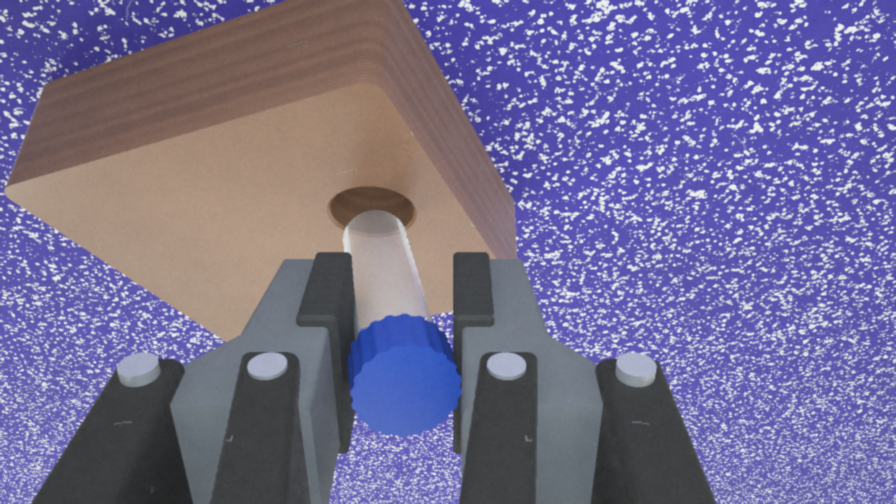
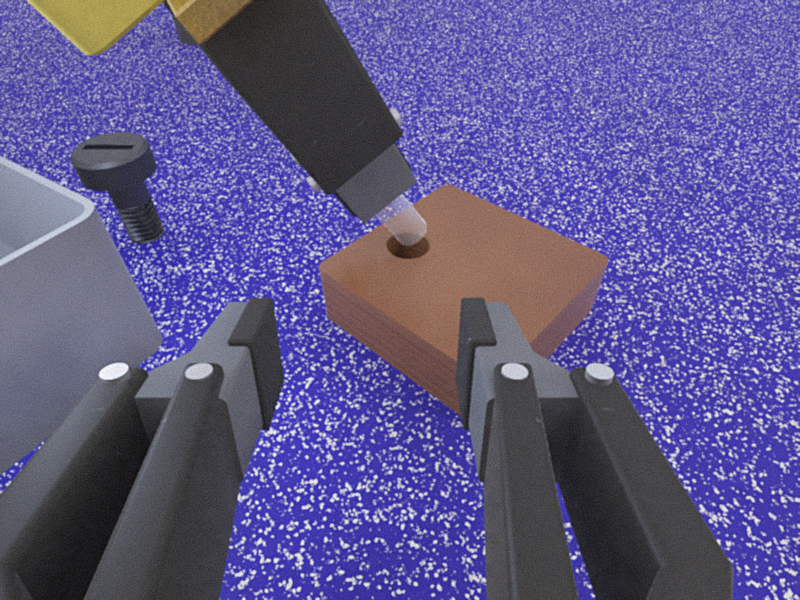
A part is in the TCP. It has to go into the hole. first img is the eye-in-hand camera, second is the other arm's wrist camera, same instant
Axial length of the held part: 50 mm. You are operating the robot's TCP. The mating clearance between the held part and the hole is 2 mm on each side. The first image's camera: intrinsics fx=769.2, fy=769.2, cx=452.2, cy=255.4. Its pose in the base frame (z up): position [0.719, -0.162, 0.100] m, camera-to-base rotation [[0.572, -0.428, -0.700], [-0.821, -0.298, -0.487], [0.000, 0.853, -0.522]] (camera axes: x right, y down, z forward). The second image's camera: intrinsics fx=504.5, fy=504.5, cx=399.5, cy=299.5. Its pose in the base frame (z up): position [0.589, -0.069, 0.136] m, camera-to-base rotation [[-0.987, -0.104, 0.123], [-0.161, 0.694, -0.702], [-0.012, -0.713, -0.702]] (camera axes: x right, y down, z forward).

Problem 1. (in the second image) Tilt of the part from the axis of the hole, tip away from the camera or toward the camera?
away
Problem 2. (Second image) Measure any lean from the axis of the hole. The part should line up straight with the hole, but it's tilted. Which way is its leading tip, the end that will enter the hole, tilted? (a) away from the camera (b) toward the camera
a
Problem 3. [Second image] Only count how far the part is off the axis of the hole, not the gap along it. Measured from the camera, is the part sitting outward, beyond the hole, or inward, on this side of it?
Outward
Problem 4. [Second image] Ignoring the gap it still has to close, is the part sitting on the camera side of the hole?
No
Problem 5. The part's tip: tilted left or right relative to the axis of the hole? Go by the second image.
right
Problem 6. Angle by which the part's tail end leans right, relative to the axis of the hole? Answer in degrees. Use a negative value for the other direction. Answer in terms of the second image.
-33.3
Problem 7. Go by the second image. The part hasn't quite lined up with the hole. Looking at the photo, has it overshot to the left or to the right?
It has overshot to the right.
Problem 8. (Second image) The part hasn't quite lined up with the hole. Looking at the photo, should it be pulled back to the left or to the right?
It should be pulled back to the left.
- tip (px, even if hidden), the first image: x=374, y=237
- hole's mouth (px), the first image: x=372, y=213
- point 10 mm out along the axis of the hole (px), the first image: x=369, y=257
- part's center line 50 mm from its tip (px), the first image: x=406, y=391
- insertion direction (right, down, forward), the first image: [0.00, -0.85, 0.52]
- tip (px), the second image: x=414, y=234
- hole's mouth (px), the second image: x=408, y=244
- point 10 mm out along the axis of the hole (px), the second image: x=408, y=222
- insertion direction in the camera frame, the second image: [0.01, 0.71, 0.70]
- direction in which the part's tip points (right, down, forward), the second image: [0.56, 0.54, 0.63]
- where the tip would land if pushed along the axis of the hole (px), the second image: x=414, y=241
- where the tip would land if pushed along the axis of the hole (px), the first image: x=375, y=221
